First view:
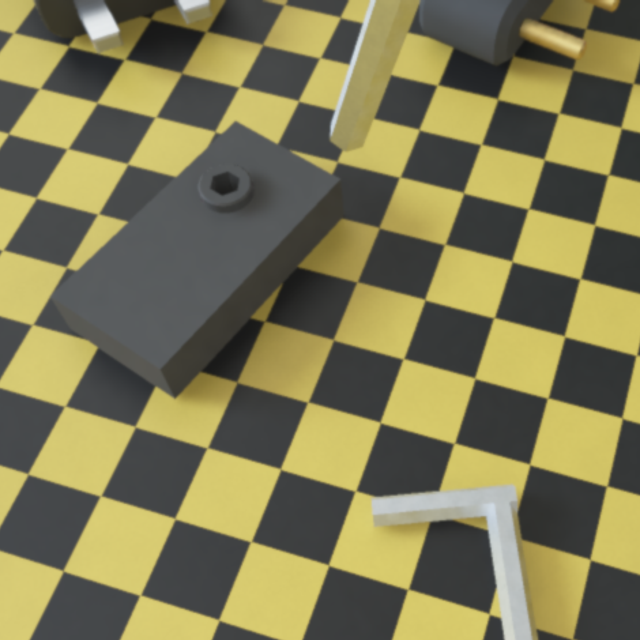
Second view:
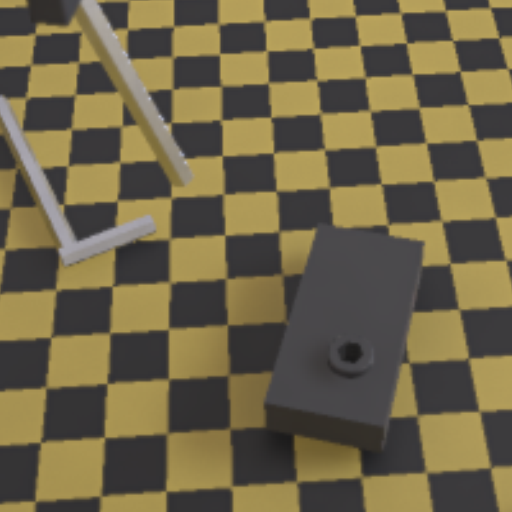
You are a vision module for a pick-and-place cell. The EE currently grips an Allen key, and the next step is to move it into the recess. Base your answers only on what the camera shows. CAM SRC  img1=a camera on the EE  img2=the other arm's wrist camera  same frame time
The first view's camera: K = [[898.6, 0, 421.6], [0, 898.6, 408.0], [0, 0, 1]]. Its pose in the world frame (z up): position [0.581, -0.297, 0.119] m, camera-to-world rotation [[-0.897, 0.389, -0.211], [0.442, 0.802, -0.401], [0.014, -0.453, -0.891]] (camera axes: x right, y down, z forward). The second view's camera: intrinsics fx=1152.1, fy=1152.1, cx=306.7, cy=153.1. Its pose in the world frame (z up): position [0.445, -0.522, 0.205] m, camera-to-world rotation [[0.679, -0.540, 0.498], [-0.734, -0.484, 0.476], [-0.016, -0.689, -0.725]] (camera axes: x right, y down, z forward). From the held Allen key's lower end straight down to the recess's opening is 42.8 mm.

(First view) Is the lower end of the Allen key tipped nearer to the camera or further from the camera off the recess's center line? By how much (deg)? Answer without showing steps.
Further, 13.2 degrees
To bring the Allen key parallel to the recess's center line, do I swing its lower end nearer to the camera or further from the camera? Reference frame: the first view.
Nearer
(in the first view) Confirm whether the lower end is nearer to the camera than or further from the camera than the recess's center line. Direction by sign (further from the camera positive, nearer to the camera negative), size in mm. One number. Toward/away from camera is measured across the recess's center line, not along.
-34
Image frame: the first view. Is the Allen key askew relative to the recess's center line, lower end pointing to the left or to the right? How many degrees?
Left, 12.6 degrees
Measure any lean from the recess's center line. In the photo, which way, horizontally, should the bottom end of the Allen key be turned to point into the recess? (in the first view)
Right
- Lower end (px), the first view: (346, 136)
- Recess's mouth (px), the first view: (225, 183)
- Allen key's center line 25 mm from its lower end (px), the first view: (387, 20)
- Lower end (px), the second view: (182, 179)
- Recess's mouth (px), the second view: (350, 352)
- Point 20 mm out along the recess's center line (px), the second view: (351, 301)
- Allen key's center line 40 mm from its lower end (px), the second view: (102, 39)
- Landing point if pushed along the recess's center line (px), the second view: (199, 297)
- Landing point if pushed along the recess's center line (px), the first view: (360, 301)
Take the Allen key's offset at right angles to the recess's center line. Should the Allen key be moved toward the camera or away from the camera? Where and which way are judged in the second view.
toward the camera
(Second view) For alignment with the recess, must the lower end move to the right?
Yes
